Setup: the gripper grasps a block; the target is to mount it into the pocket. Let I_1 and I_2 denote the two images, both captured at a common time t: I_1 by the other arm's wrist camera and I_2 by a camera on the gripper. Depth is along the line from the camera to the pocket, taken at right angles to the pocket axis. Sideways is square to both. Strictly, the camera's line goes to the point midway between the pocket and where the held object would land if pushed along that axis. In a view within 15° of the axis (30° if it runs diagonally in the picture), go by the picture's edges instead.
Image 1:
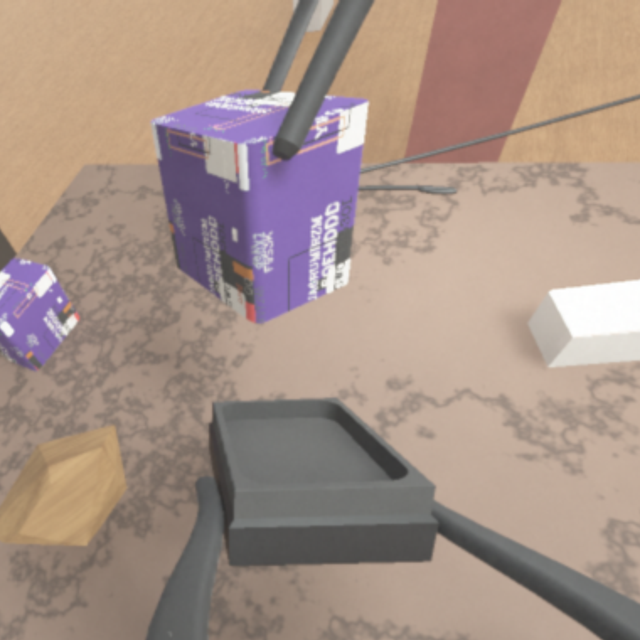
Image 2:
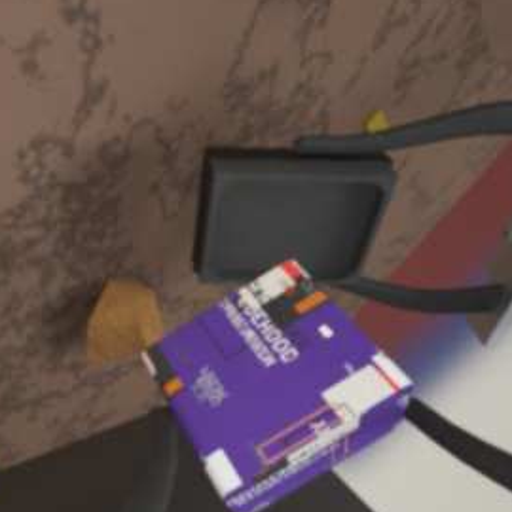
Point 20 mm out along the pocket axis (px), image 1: (301, 374)
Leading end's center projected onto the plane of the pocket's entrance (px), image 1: (251, 402)
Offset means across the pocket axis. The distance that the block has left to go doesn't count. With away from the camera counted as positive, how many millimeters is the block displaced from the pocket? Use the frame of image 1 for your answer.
29 mm
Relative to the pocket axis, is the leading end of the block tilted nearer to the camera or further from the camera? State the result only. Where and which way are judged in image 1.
Further
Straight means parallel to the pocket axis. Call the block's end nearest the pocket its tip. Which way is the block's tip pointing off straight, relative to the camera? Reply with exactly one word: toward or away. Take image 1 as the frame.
away
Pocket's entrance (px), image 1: (297, 433)
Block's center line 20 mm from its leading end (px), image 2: (260, 377)
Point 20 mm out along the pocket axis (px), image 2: (304, 261)
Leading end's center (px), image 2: (227, 333)
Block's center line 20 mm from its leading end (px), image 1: (251, 217)
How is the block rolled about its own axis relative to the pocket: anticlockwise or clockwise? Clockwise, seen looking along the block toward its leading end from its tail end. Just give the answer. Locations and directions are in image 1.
Anticlockwise
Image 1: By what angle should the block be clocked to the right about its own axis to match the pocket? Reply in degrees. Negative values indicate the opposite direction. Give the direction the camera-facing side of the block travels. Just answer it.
-24.9
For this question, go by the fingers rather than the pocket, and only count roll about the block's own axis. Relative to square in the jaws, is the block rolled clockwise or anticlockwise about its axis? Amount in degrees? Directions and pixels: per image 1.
Anticlockwise, 19.4°
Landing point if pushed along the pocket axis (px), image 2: (209, 254)
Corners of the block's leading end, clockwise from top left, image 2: (138, 352), (294, 256), (302, 316), (172, 396)
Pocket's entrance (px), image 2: (291, 234)
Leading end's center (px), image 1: (254, 272)
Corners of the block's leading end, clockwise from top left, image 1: (173, 265), (252, 232), (353, 281), (256, 326)
